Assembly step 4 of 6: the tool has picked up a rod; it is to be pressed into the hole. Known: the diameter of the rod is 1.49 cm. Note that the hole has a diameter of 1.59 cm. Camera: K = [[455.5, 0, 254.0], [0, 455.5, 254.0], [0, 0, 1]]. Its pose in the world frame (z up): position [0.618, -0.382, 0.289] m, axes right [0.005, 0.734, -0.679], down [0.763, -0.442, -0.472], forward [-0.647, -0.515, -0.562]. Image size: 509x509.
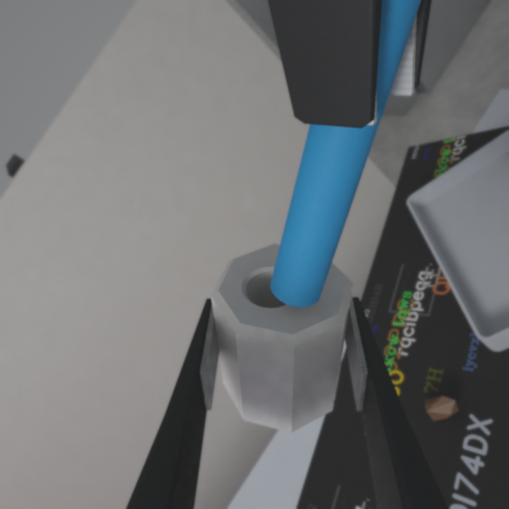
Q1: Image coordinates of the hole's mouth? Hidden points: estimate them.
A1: (271, 286)
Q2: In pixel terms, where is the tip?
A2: (293, 294)
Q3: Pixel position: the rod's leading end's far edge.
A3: (293, 282)
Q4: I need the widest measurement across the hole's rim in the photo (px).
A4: 52 px
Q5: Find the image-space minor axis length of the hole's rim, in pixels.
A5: 36 px
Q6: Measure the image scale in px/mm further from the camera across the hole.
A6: 2.3
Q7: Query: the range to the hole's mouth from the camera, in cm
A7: 14.0 cm
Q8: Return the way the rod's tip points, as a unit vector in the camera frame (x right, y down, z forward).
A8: [-0.17, 0.79, 0.59]
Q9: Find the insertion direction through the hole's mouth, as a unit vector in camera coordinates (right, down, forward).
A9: [0.04, 0.76, 0.65]
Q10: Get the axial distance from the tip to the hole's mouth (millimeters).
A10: 3.0 mm
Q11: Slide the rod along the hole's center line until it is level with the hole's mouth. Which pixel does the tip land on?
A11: (293, 301)
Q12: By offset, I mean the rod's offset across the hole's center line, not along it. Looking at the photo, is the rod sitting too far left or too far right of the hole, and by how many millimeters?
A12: Too far right, 6.8 mm
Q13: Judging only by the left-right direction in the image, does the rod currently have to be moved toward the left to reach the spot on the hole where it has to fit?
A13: Yes
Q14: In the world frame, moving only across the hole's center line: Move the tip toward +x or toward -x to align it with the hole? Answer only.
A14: -x
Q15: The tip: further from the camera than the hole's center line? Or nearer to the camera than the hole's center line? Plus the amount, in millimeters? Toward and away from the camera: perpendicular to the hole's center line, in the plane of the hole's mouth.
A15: nearer, 6.1 mm
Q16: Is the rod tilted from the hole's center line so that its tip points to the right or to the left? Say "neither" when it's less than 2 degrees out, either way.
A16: left
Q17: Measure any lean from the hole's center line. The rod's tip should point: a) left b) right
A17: b
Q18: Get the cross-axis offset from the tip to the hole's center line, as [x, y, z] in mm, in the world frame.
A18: [-6.4, -5.6, 3.5]
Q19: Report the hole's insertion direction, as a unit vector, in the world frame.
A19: [0.16, -0.64, -0.75]
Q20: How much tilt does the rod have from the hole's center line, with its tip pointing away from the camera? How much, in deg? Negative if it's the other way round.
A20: -5
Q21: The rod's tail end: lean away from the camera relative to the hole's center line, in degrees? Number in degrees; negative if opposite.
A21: 5
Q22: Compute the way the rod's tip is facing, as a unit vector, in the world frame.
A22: [0.22, -0.78, -0.59]
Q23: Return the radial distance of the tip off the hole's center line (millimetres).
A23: 9.2 mm
